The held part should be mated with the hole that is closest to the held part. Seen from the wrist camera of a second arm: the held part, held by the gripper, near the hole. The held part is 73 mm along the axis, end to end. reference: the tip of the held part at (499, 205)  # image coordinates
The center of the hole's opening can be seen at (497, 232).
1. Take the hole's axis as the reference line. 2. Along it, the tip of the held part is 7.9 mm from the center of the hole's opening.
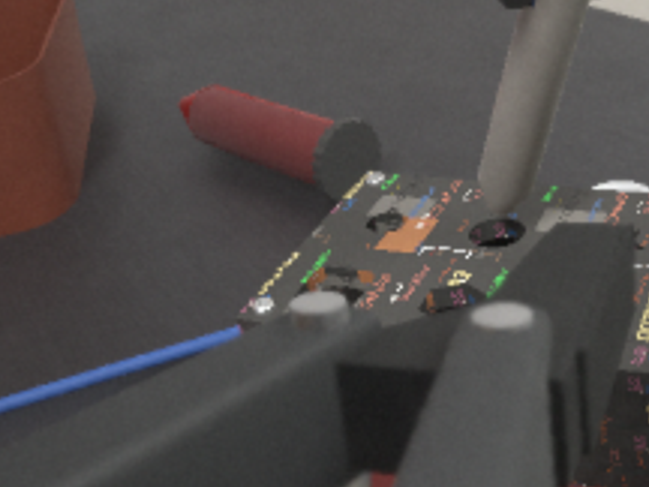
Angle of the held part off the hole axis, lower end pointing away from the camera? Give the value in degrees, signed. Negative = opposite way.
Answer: 15

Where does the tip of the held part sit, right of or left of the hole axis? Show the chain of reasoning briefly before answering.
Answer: Lower end at (499, 205), hole at (497, 232)
Gap along the axis ≈ 7.9 mm
Pushed straight in, it lands at (503, 231)
Its miss has a component of 6.1 px right
Scale that way ≈ 3.72 px/mm
Offset = 6.1 / 3.72 = 1.6 mm
Answer: right

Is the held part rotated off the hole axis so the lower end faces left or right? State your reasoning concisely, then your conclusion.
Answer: Lower end at (499, 205)
50 mm back along its center line: (541, 49)
If it were straight, that would be at (478, 25)
The difference has a component of 58.7 px right
At about 4.16 px/mm, that's 58.7 / 4.16 = 14.1 mm
Its back end leans asin(14.1 / 50) = 16° that way, so its lower end points left
Answer: left
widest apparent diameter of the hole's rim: 57 px
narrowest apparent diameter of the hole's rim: 29 px
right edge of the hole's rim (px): (525, 229)
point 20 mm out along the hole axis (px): (488, 165)
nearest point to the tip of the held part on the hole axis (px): (493, 206)
